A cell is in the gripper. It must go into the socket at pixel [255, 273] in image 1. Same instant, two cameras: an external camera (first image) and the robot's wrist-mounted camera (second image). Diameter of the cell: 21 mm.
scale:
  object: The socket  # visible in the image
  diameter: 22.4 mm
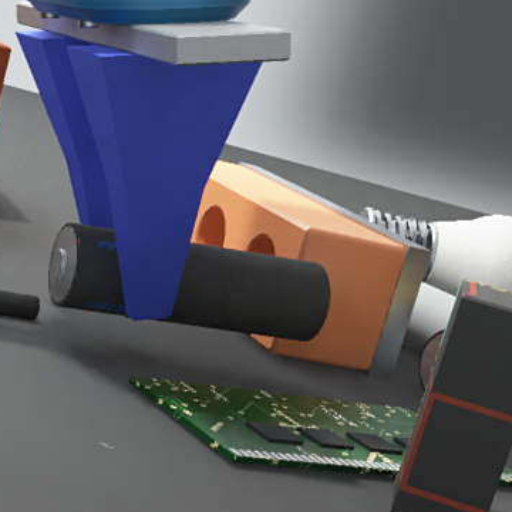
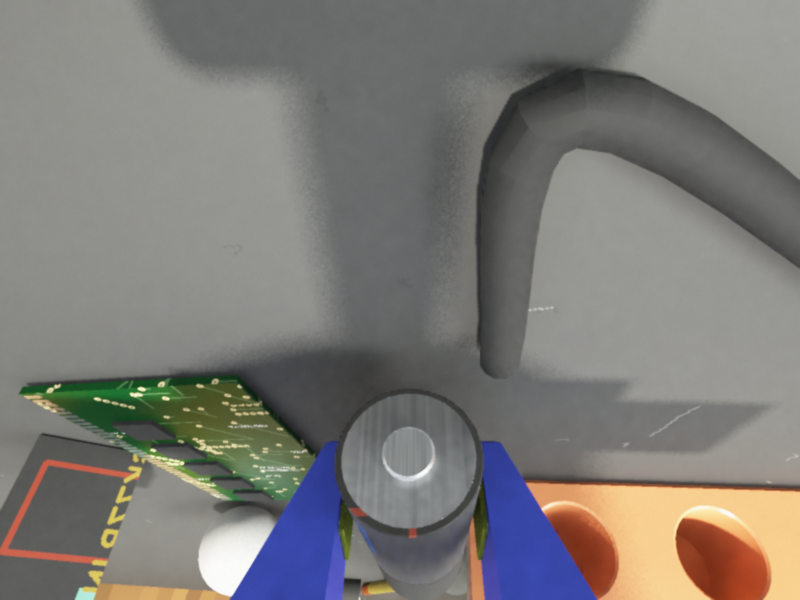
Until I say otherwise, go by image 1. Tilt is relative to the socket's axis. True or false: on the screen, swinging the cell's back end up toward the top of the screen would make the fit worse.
False
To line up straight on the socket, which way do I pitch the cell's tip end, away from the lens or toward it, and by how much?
Toward the lens, 1.7°
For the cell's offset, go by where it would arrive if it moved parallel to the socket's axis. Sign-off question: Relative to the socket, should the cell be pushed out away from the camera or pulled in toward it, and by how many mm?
Out away from the camera, 39.5 mm
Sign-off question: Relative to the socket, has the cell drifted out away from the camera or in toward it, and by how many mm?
In toward the camera, 39.5 mm
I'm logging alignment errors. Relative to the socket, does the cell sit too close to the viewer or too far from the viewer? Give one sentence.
It sits too close to the viewer.
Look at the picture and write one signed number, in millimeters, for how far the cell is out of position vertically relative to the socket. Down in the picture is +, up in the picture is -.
+4.8 mm
